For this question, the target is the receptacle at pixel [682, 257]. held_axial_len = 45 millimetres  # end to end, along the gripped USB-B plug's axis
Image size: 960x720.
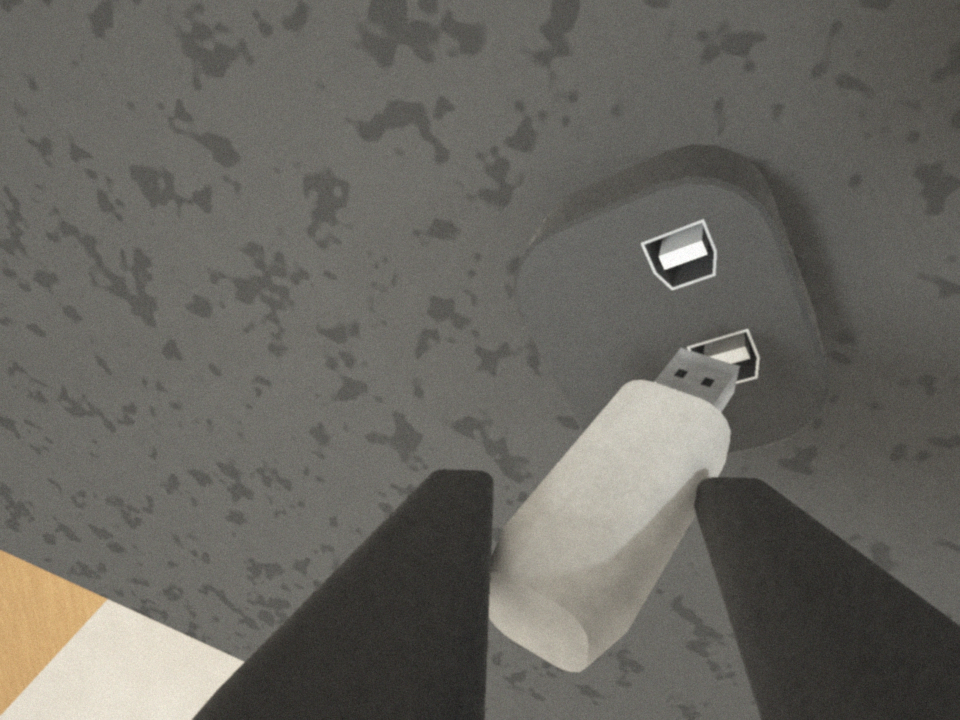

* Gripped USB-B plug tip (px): [706, 377]
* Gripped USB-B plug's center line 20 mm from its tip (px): [644, 464]
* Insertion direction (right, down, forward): [0.29, -0.51, 0.81]
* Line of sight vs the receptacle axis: 23°
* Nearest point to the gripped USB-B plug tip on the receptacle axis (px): [677, 296]

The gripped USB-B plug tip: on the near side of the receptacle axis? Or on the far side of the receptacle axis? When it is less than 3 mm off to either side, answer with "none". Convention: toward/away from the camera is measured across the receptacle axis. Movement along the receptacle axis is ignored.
Far side

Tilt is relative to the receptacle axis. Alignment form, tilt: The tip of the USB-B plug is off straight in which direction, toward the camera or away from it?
The tip is off straight by 3° toward the camera.

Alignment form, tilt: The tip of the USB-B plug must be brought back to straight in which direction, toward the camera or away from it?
The tip must be brought back 3° away from the camera.

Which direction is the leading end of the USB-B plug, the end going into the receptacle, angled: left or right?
right

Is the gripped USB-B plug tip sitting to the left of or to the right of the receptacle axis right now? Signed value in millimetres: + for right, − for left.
5

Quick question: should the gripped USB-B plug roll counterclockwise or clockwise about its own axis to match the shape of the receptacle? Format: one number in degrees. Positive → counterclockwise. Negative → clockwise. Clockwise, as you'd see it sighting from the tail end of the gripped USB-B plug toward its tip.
28
